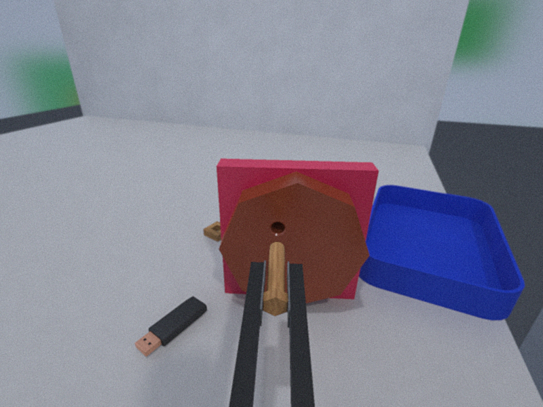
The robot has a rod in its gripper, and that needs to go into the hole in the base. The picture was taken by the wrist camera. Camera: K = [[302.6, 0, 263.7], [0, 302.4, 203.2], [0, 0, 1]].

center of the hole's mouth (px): (277, 228)
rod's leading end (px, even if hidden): (277, 247)
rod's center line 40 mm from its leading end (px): (275, 297)
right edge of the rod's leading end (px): (283, 248)
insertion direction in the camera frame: [0.06, -0.45, 0.89]
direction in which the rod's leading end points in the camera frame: [0.06, -0.45, 0.89]
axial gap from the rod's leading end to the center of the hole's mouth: 21 mm
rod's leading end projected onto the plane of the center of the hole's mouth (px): (277, 228)
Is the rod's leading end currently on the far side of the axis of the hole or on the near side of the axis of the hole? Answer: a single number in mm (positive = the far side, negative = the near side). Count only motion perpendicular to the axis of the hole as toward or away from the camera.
0
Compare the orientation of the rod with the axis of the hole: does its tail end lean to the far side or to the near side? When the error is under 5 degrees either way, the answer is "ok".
ok
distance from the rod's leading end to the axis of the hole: 0 mm
